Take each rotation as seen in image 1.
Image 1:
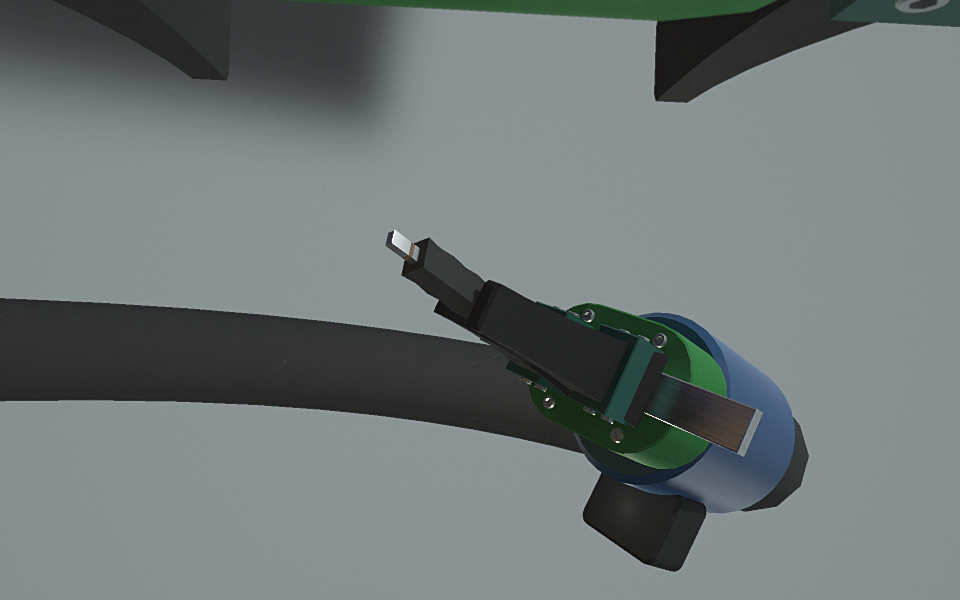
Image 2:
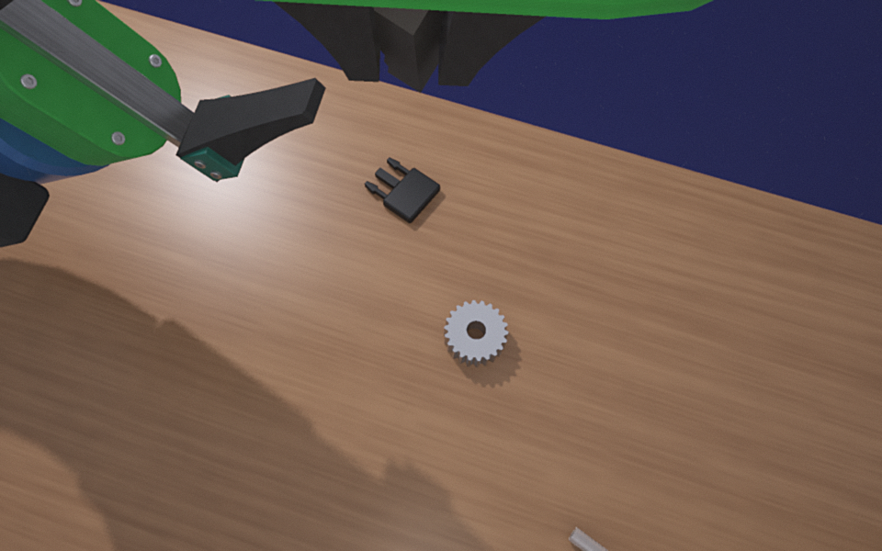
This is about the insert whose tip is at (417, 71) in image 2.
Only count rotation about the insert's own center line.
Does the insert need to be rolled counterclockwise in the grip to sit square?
no
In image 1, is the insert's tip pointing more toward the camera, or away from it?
toward
